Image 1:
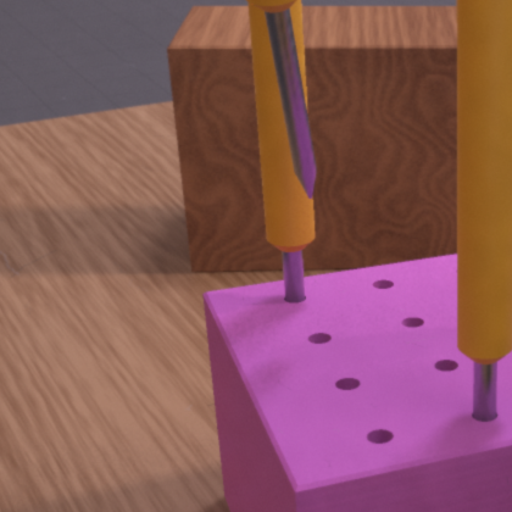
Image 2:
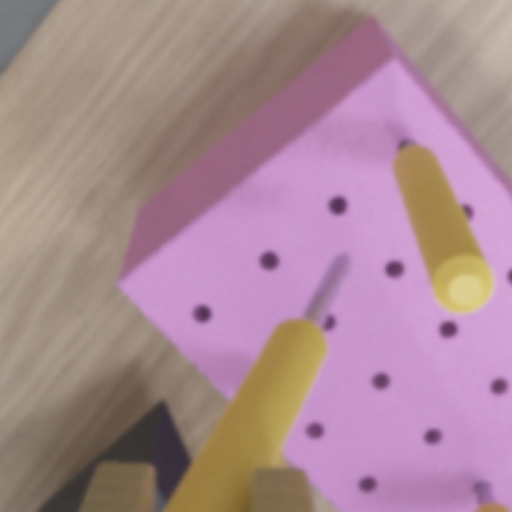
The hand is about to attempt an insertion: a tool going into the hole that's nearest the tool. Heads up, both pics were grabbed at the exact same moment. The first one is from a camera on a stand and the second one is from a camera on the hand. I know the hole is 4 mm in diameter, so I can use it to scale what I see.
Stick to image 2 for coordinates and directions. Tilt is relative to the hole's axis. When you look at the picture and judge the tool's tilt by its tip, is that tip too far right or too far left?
The tip is too far right.
